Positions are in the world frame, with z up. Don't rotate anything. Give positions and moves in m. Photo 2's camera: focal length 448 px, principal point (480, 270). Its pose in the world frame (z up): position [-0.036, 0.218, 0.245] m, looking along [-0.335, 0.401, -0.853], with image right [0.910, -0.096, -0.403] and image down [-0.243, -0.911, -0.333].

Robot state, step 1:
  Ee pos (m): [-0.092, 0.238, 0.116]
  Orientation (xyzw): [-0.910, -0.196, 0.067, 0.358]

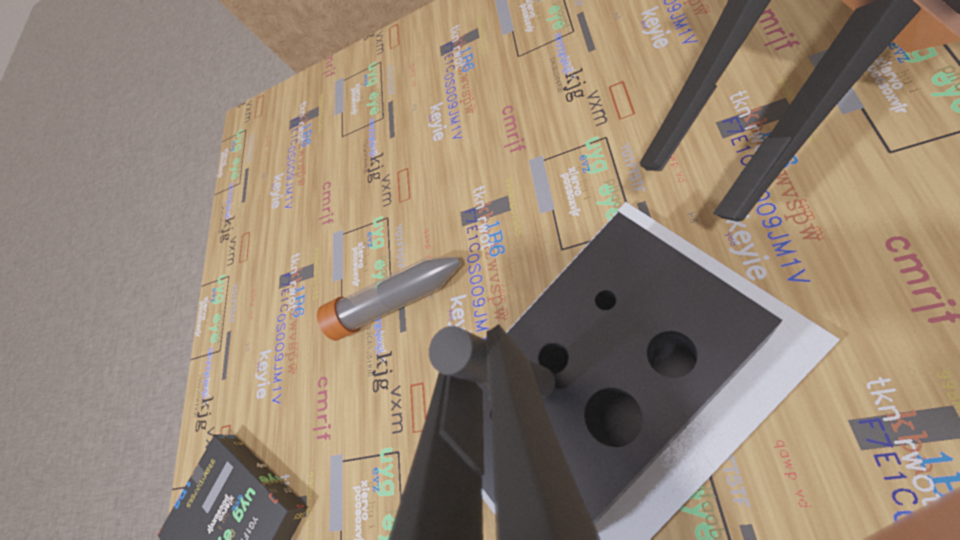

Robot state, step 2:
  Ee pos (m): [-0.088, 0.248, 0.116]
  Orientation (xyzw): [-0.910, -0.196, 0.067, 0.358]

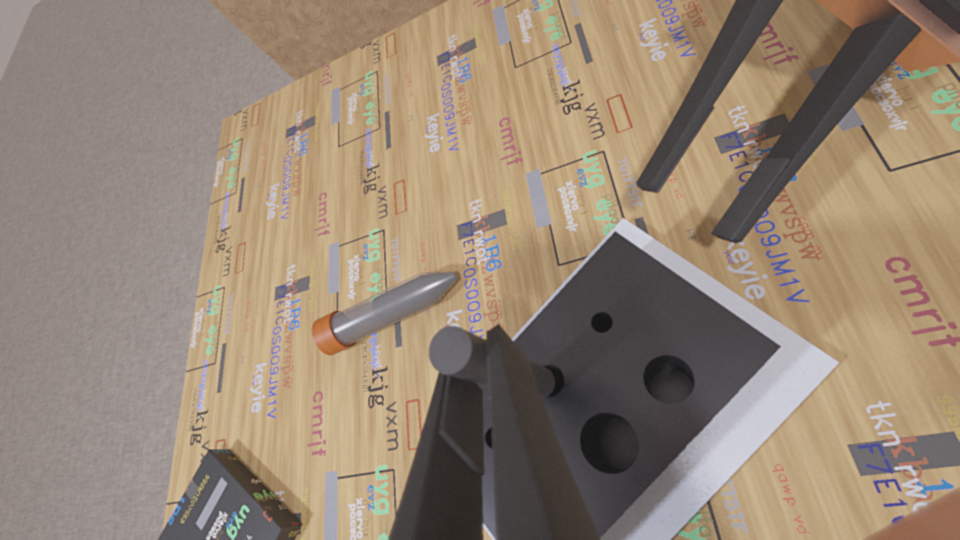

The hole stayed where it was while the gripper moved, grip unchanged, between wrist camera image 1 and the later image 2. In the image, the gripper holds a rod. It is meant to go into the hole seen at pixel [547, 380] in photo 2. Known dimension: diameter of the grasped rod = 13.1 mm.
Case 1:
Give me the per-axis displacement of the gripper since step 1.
[0.004, 0.010, 0.000]

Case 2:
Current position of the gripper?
[-0.088, 0.248, 0.116]
